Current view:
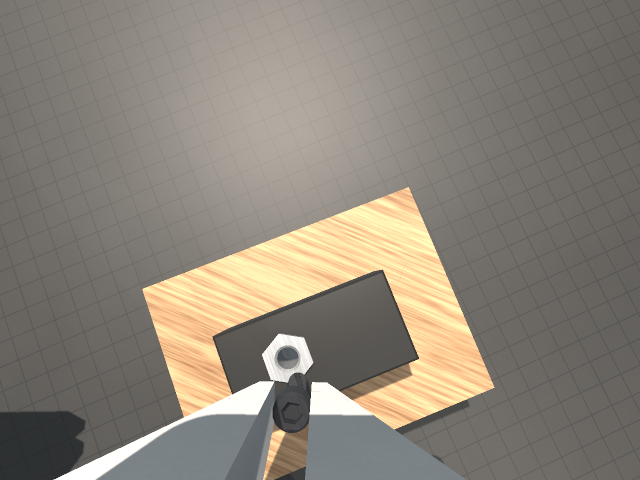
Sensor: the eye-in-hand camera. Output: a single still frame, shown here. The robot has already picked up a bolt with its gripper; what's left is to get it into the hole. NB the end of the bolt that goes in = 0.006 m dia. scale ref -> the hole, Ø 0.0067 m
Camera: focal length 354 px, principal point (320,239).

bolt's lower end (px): (298,381)
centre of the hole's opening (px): (287,358)
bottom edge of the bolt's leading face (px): (297,391)
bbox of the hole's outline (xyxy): [276, 347, 298, 369]
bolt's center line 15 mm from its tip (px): (294,397)
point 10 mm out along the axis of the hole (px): (284,366)

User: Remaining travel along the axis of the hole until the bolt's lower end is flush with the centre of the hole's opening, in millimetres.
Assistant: Can't tell exactly from nearly end-on: about 0 to 3 mm. A look from the side would settle it.
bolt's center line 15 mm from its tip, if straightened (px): (294,397)

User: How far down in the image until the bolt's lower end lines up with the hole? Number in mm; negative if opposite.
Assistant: -7

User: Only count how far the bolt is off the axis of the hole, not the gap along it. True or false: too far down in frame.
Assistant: True
